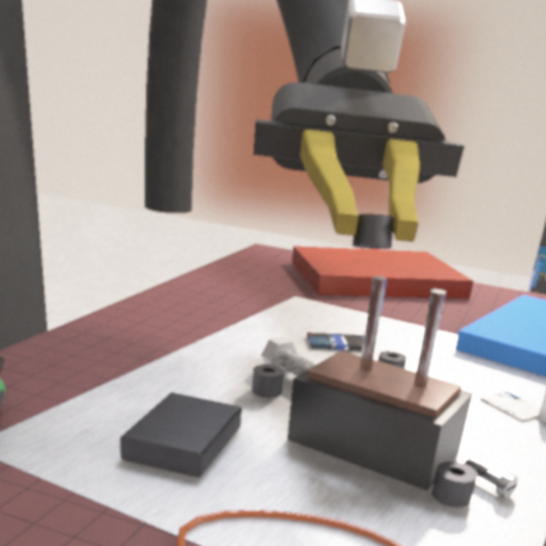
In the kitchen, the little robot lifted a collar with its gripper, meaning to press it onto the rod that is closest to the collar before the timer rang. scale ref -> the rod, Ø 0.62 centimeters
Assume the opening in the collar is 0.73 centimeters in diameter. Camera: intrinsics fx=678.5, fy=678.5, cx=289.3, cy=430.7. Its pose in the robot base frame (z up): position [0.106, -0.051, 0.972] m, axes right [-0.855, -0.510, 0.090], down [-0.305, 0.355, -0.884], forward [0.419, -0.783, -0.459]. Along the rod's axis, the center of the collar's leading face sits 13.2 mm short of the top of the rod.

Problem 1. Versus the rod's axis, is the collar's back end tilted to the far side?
yes
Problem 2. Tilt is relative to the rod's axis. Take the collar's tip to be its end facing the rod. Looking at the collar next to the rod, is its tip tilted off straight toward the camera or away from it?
Its tip is tilted off toward the camera.
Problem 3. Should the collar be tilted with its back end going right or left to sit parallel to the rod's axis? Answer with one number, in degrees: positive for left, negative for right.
-4
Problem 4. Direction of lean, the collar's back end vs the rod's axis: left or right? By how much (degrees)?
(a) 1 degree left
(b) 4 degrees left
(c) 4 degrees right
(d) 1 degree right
b
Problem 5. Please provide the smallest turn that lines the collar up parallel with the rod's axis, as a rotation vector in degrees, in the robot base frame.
[-14, -10, 0]
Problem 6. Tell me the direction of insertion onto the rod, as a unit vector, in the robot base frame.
[0.00, 0.00, -1.00]
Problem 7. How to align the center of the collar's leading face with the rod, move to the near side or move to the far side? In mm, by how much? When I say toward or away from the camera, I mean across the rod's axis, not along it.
Unclear from this view: probably between 6.0 mm to the near side and 5.0 mm to the far side. I'd look again from closer, or from another side.
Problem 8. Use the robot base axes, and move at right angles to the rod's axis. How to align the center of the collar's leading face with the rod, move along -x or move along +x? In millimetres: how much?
4.8 mm -x
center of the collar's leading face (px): (371, 247)
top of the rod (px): (379, 277)
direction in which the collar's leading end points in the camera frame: [-0.06, 0.98, 0.19]
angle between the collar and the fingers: 61 degrees
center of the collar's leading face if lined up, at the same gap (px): (384, 248)
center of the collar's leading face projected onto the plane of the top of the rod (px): (367, 276)
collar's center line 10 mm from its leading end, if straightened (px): (375, 224)
